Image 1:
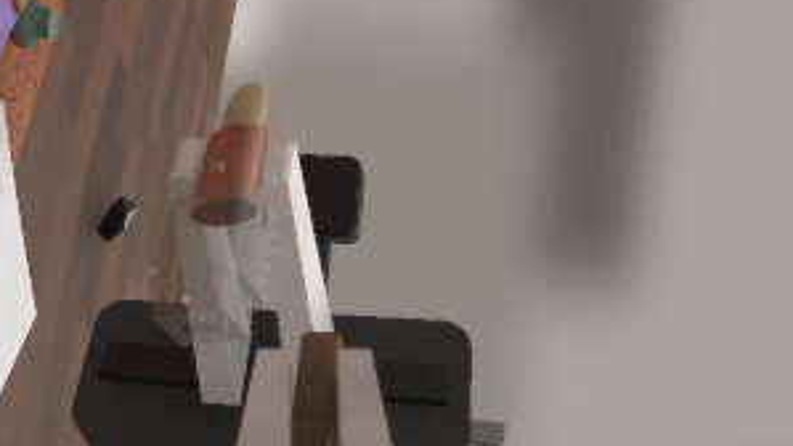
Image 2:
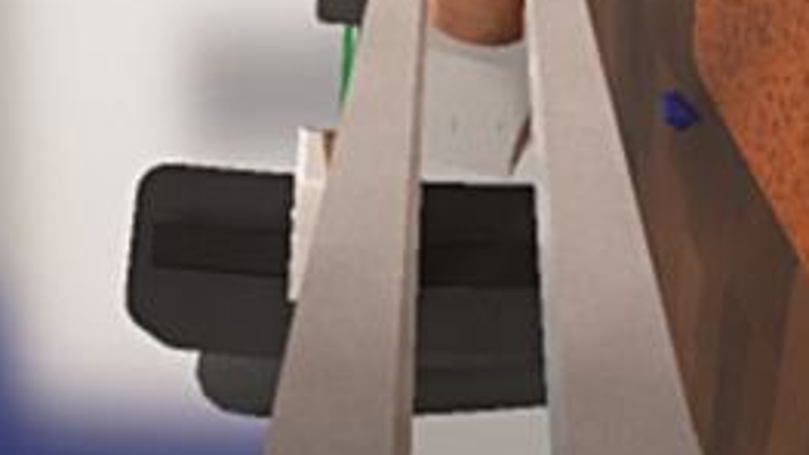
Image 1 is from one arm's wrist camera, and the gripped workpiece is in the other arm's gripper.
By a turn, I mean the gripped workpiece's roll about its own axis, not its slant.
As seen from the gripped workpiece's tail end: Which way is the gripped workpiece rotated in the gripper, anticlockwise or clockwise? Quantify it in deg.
clockwise, 20 degrees
